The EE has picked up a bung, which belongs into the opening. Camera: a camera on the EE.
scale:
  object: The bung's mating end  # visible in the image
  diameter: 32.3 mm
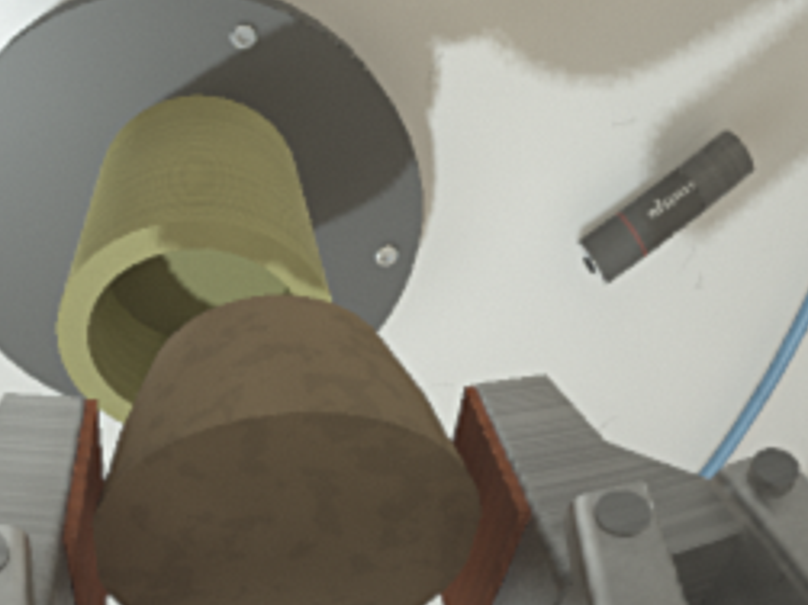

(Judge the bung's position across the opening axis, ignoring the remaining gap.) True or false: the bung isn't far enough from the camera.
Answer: True

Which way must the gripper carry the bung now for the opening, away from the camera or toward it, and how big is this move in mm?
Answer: Away from the camera, 13 mm.

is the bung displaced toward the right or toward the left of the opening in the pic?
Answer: toward the right
